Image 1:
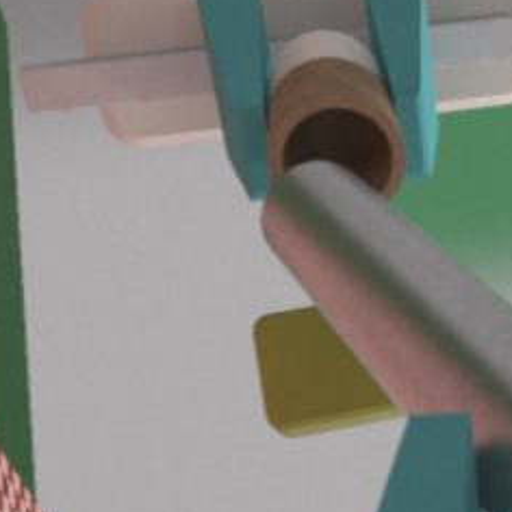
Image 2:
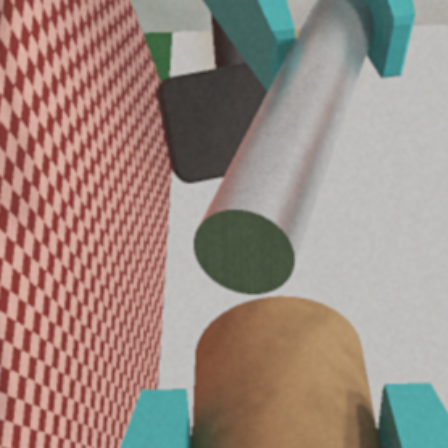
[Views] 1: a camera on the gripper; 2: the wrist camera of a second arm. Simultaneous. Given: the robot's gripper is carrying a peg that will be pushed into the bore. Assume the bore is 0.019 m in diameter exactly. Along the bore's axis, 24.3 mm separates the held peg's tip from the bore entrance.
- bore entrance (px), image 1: [338, 161]
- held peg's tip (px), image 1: [316, 216]
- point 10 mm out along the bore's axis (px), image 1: [341, 181]
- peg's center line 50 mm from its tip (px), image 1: [444, 345]
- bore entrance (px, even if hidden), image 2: [278, 359]
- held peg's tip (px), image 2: [243, 253]
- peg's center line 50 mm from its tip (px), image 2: [303, 113]
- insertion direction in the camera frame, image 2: [0.00, 0.64, -0.77]
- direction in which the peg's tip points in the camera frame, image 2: [-0.27, 0.60, -0.75]
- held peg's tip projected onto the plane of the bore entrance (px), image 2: [246, 360]
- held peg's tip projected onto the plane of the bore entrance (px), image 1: [311, 164]

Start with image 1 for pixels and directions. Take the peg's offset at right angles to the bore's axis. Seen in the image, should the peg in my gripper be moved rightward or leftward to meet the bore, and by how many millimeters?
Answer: Rightward, 4 mm

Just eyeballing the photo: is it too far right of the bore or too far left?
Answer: It's too far left.

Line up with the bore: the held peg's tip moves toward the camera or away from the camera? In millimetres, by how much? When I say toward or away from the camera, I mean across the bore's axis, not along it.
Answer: 0 mm

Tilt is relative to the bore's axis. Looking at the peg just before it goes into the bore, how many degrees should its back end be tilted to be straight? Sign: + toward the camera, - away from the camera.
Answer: -2°

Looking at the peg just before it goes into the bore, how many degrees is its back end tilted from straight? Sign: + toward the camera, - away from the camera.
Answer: +2°

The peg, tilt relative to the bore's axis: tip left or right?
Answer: left

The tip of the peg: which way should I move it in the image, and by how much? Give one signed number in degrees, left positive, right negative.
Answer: -15°

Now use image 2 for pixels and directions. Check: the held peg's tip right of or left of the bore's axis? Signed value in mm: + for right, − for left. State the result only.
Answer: -4

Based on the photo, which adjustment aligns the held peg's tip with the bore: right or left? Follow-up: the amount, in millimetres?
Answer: right, 4 mm
